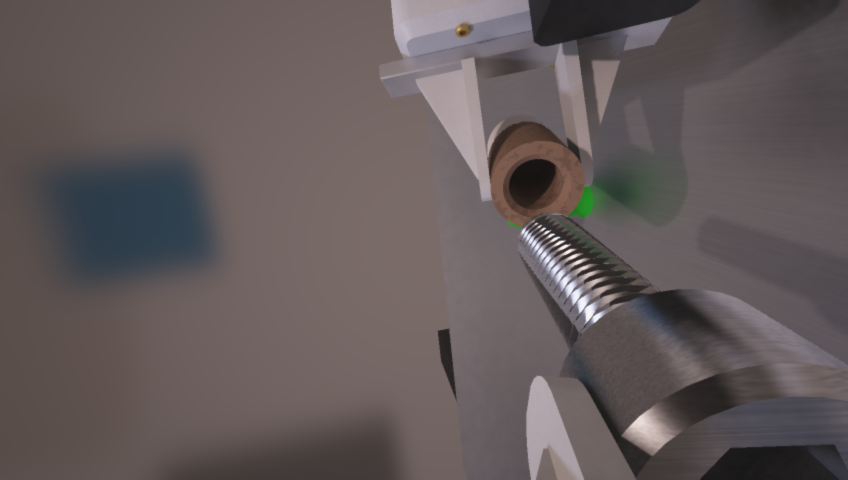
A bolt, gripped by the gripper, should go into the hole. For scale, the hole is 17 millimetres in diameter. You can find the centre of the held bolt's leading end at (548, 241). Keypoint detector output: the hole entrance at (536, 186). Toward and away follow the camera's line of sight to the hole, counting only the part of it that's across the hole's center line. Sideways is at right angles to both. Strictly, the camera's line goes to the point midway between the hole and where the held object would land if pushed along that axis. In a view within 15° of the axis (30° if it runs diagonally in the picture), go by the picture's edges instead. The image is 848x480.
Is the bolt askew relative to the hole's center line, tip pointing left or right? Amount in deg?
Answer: Left, 8 deg
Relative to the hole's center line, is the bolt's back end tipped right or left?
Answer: Right
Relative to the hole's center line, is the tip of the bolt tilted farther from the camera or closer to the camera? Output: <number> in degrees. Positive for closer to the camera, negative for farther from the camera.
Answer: -5
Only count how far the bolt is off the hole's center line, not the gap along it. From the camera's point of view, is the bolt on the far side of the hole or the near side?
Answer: The far side
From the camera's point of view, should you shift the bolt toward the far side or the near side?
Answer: The near side
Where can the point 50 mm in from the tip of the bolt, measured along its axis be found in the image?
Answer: (657, 374)
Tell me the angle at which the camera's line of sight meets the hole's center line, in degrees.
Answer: 20 deg
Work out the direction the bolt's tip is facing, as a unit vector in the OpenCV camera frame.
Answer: [0.06, -0.32, 0.95]
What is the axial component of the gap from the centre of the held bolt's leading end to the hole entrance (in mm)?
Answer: 30.0 mm
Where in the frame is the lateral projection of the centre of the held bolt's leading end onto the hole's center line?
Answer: (553, 225)
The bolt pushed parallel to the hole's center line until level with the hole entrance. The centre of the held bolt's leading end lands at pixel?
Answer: (532, 200)
